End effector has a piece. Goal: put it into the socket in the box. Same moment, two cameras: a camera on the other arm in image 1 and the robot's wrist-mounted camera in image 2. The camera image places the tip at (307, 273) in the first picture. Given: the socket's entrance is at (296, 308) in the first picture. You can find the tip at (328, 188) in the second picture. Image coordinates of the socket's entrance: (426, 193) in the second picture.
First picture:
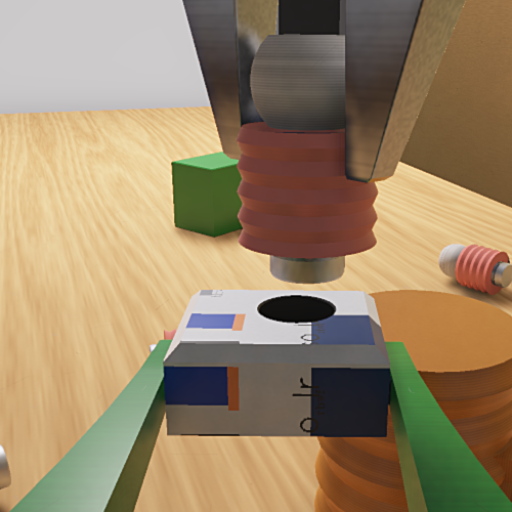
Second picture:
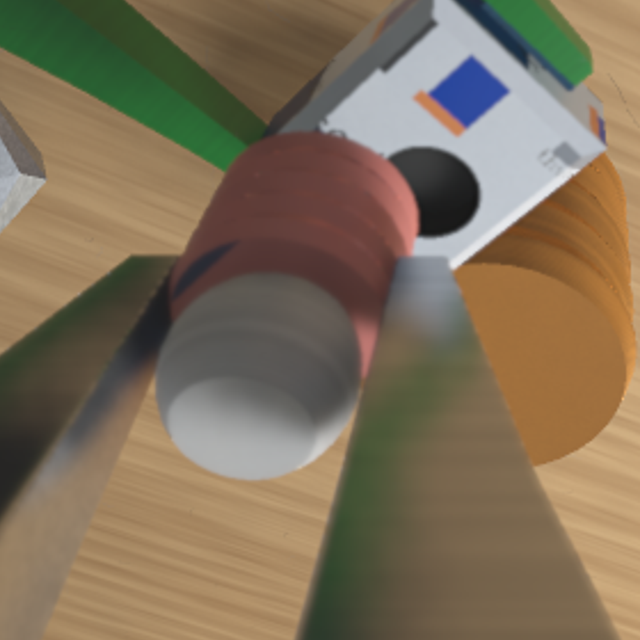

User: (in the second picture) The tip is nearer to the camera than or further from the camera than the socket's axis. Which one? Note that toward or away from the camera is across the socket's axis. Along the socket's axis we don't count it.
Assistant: nearer

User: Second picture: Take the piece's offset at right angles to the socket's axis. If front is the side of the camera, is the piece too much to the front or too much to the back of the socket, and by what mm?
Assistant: Too much to the front, 4.1 mm.
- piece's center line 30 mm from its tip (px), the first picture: (308, 87)
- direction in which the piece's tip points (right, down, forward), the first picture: [-0.01, 0.96, 0.29]
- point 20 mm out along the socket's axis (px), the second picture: (405, 287)
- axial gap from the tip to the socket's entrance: 11.0 mm
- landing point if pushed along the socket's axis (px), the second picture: (346, 143)
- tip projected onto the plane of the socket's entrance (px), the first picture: (306, 334)

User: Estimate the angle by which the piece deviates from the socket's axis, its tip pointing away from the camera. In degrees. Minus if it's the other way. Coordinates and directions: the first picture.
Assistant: -1

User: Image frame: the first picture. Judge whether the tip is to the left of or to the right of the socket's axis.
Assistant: right

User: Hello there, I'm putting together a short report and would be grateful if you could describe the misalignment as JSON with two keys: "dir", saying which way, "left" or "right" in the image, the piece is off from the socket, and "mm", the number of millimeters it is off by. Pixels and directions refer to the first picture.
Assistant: {"dir": "right", "mm": 1.8}
